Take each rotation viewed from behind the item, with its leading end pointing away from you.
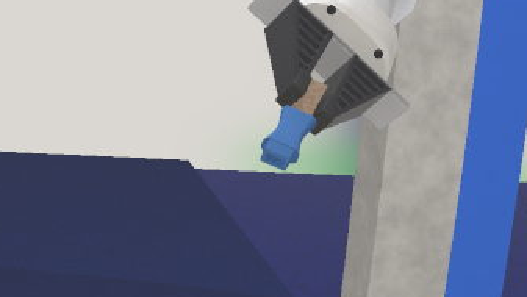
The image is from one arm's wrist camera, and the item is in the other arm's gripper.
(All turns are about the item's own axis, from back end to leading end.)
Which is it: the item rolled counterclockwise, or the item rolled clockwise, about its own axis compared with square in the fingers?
clockwise
